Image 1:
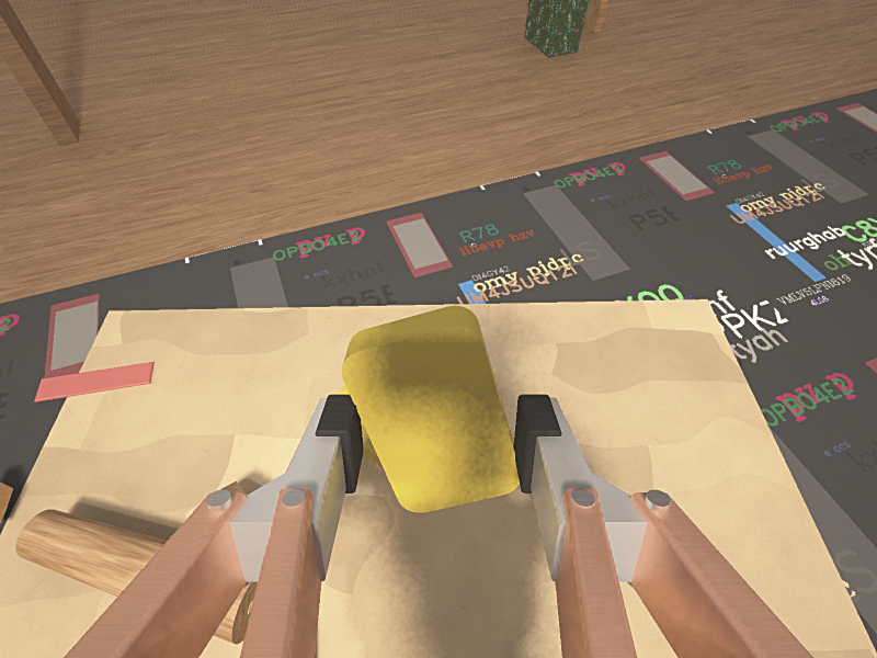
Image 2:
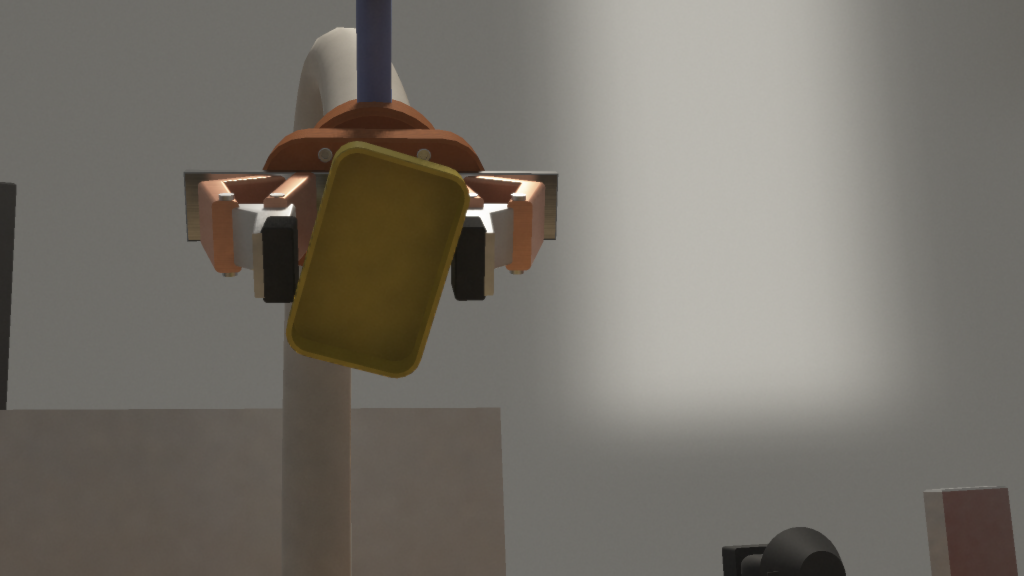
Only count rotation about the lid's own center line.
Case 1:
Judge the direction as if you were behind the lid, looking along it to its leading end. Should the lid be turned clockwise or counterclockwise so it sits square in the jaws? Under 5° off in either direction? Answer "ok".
clockwise

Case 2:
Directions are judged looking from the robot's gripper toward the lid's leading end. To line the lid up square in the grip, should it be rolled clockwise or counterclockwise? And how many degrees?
16° clockwise

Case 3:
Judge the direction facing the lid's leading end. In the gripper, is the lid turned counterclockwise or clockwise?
clockwise

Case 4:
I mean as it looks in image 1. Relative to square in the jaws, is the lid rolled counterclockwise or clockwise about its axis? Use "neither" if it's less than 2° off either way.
counterclockwise
